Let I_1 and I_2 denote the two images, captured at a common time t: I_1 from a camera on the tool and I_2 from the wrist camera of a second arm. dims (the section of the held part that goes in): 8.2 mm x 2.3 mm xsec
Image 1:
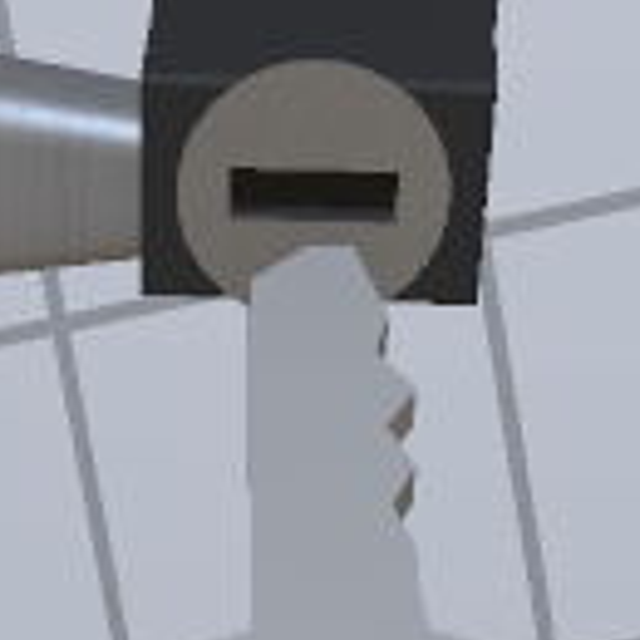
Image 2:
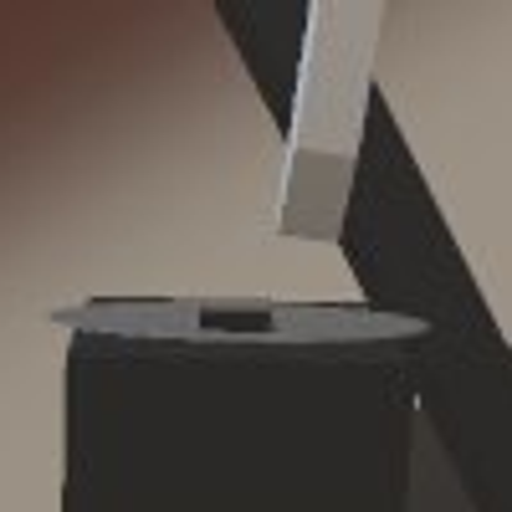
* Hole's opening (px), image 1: (312,195)
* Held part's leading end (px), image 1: (328,266)
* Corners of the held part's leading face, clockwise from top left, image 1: (305,246), (353,247), (351,285), (304,285)
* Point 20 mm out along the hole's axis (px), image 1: (302,384)
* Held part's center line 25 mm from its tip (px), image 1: (340,576)
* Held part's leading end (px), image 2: (305,238)
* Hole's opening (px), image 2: (236,321)
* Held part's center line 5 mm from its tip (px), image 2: (329,95)
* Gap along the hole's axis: 2.9 mm
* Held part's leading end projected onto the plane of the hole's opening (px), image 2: (301,320)
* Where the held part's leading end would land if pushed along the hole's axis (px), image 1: (329,240)
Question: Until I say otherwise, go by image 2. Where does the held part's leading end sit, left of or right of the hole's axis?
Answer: Right
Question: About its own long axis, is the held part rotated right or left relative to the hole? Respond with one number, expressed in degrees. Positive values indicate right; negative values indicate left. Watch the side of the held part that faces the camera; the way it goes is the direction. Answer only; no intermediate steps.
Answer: 0
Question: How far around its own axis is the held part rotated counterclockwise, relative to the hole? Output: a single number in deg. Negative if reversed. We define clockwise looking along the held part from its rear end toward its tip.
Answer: 0
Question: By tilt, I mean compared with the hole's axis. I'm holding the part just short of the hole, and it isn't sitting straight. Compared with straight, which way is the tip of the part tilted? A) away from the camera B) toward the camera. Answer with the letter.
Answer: B
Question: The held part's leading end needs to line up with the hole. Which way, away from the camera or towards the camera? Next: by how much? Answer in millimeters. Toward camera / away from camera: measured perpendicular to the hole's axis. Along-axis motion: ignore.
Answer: Towards, 1.1 mm
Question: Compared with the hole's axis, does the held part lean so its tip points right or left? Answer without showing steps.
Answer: Left
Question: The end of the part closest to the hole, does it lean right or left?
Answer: It leans left.
